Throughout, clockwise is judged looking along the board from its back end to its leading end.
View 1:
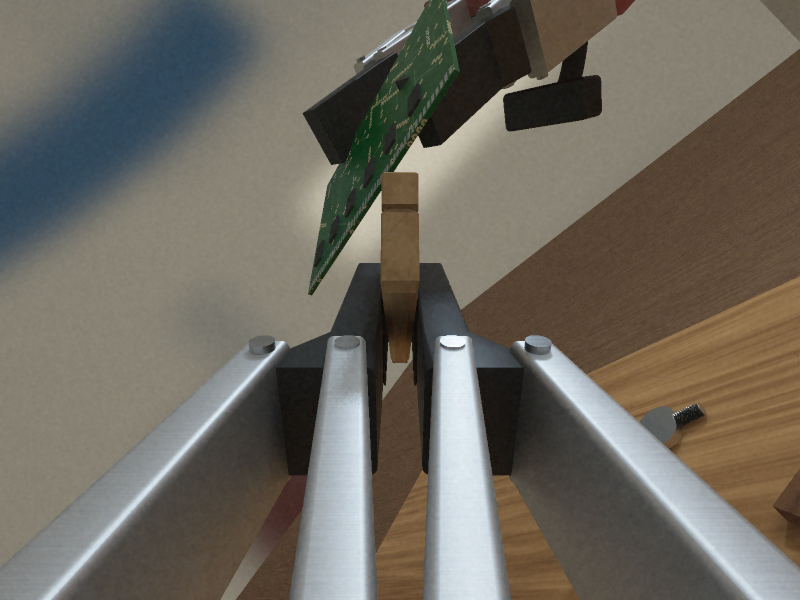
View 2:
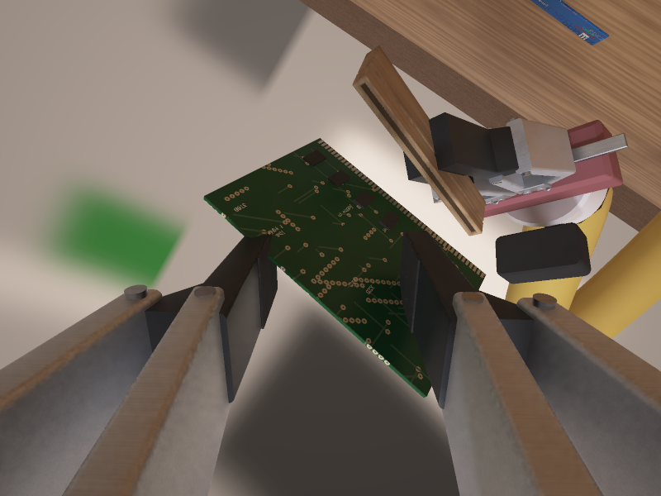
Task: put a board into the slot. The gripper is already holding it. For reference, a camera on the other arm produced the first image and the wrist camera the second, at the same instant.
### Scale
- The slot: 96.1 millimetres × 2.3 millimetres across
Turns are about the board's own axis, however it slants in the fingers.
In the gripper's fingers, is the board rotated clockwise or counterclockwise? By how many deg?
27° clockwise
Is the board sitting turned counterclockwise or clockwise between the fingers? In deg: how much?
27° clockwise
